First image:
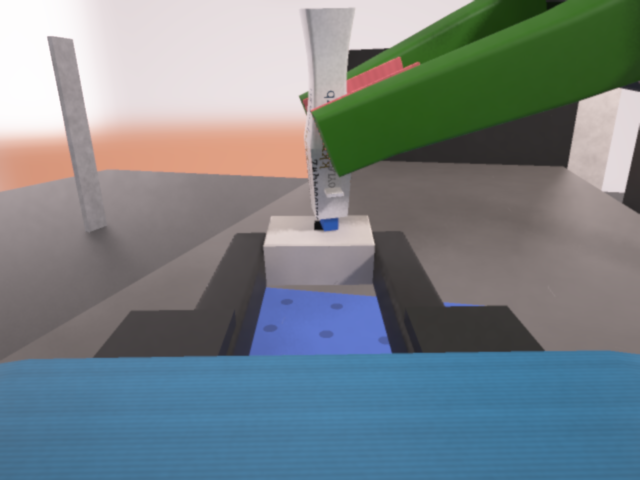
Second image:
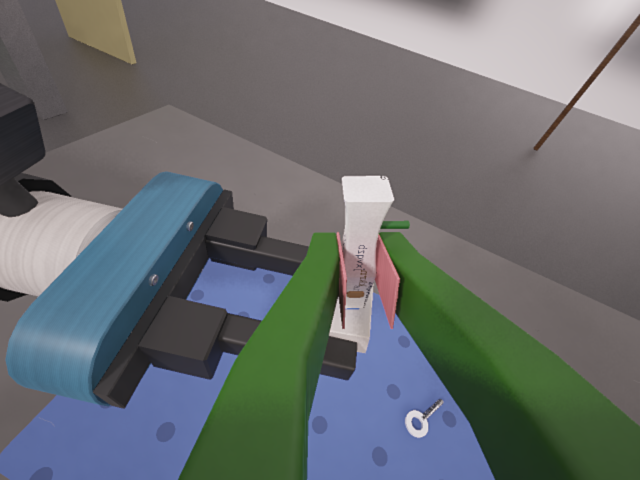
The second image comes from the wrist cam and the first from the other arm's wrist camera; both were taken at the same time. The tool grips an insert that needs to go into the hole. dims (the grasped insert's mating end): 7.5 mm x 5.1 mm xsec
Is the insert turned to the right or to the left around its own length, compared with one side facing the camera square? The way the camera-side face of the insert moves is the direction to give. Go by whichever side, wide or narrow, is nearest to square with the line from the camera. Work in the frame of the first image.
Right

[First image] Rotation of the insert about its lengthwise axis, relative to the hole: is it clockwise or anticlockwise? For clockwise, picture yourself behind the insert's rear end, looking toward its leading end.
Anticlockwise

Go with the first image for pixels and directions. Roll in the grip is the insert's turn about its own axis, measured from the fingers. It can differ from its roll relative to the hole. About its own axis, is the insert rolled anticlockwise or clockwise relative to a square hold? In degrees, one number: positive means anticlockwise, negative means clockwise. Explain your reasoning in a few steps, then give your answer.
Across its leading end, its midline runs from (321, 226) to (336, 225)
Square in the fingers, that would run from (321, 226) to (336, 225)
So it's rolled about 0°
Final answer: 0

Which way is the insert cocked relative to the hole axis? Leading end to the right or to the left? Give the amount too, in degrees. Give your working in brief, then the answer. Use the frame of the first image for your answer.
Leading end at (329, 226)
50 mm back along its center line: (326, 75)
If it were straight, that would be at (329, 74)
The difference has a component of 2.1 px to the left
At about 3.4 px/mm, that's 2.1 / 3.4 = 0.6 mm
Its rear end leans asin(0.6 / 50) = 1° that way, so its leading end points to the right
Final answer: Right, 1°

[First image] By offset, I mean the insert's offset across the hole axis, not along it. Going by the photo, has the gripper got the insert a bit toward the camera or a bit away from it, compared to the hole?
A bit toward the camera, 1.7 mm.

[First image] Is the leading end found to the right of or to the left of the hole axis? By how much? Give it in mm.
Right, 2.6 mm

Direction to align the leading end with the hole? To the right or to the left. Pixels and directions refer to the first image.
Left

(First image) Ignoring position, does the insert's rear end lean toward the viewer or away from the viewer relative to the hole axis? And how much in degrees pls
Toward, 1°
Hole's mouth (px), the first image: (321, 225)
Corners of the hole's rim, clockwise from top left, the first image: (314, 220), (329, 220), (329, 230), (313, 230)
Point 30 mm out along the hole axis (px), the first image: (320, 142)
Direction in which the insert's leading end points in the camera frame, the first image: [0.02, 0.88, 0.48]
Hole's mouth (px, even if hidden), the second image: (354, 301)
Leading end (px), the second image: (350, 304)
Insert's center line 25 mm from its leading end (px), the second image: (355, 272)
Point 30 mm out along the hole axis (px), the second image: (361, 261)
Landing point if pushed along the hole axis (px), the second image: (350, 305)
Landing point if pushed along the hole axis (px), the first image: (329, 227)

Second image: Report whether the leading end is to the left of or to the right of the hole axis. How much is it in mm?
Left, 1.6 mm

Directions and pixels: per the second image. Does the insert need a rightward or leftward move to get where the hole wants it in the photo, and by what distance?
Rightward, 1.6 mm

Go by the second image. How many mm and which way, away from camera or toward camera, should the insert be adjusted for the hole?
2.6 mm away from the camera.

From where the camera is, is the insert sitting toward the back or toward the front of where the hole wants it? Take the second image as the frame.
front

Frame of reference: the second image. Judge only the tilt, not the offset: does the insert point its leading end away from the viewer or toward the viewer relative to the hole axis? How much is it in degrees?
Toward, 1°
